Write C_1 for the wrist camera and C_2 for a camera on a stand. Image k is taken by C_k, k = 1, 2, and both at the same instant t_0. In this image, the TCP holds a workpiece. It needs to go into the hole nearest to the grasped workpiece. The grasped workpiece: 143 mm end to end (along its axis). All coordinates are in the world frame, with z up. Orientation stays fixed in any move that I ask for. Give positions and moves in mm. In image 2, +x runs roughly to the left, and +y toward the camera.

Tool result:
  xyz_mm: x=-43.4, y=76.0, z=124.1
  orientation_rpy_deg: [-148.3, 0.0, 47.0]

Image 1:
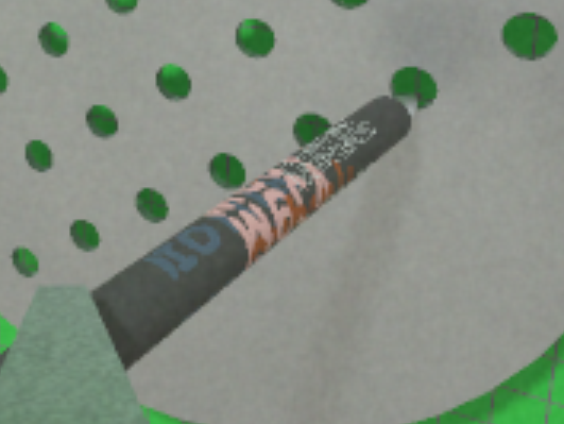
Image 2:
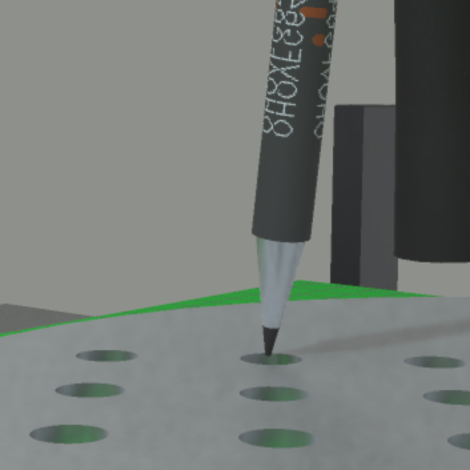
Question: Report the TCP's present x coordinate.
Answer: -43.4 mm
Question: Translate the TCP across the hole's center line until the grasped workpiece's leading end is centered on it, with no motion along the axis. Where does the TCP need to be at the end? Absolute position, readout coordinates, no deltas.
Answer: x=-43.7, y=77.6, z=124.1
